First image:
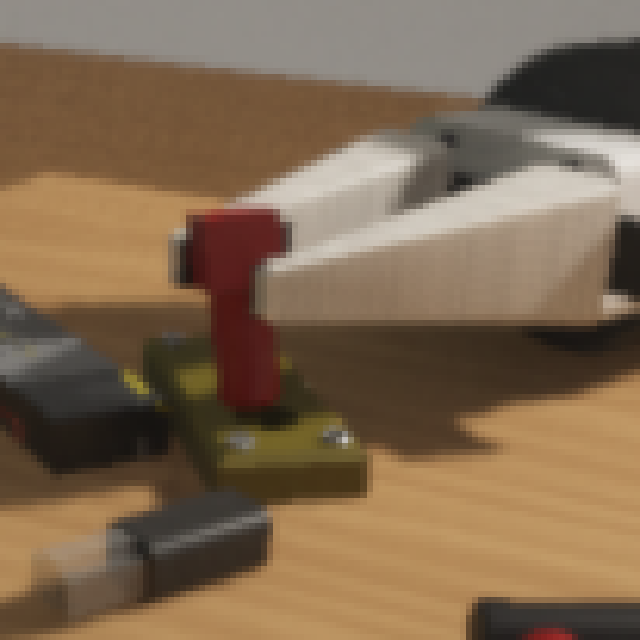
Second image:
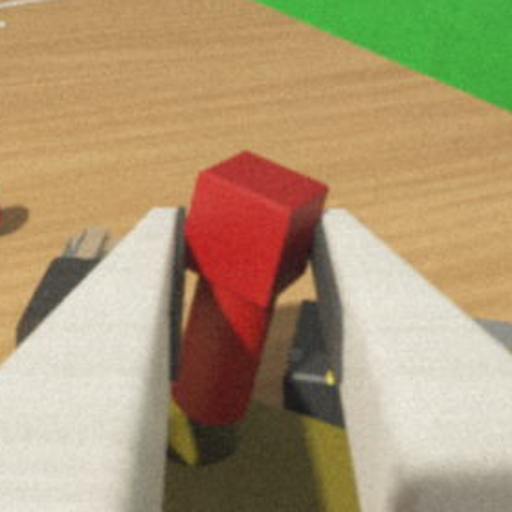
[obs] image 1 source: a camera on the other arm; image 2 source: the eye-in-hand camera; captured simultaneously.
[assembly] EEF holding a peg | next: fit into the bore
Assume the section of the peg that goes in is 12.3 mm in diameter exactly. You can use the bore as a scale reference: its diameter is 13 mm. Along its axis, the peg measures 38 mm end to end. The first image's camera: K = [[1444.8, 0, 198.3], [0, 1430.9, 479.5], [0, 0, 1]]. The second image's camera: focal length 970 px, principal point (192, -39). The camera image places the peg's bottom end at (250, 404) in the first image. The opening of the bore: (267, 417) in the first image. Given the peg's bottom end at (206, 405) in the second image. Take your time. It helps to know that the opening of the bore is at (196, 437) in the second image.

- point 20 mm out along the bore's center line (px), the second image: (195, 314)
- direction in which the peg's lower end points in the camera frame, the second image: [-0.23, 0.96, 0.18]
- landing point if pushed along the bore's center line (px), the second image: (206, 424)
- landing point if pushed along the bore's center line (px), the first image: (249, 418)

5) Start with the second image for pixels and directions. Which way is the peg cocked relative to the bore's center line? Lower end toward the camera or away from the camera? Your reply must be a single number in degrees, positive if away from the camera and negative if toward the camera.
1

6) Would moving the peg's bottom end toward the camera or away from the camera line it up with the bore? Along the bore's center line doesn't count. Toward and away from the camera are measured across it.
toward

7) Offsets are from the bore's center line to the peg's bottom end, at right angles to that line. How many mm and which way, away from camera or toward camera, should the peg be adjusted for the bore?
3.2 mm toward the camera.

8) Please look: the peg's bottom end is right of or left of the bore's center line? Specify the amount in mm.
right, 1.6 mm

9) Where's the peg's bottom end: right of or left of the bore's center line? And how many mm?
right, 1.6 mm

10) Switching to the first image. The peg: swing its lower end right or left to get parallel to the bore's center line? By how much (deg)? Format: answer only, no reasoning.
left, 9°

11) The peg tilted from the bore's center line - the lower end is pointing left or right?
right
